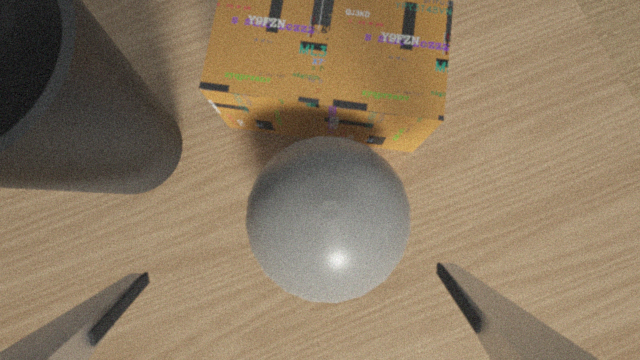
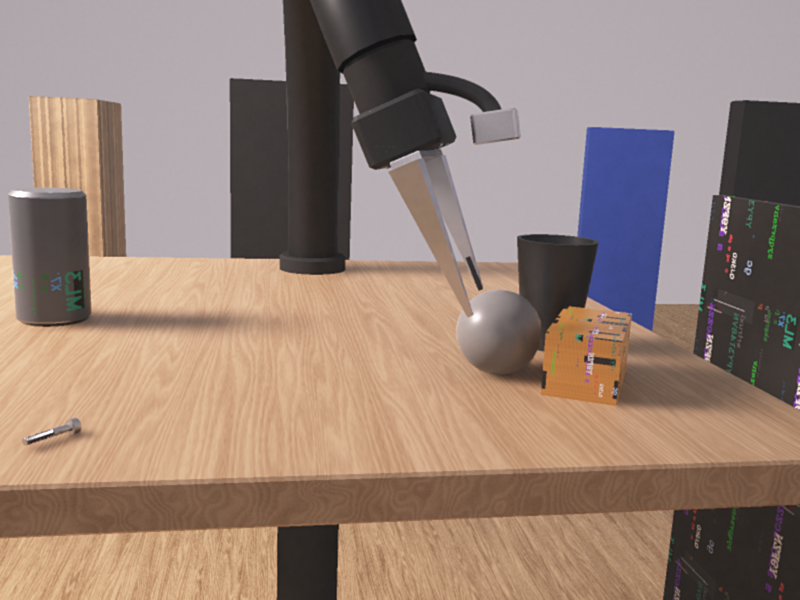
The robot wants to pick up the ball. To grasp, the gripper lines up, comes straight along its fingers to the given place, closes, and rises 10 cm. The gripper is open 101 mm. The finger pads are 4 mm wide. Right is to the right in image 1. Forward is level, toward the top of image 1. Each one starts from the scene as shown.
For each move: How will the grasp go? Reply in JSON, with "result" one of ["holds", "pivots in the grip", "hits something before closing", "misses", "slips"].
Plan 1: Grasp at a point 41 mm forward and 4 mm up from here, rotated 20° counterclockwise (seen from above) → {"result": "slips"}
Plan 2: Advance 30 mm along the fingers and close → {"result": "holds"}
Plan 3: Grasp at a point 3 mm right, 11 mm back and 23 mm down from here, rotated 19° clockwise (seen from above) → {"result": "slips"}
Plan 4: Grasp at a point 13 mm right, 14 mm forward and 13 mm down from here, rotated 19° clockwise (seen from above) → {"result": "holds"}
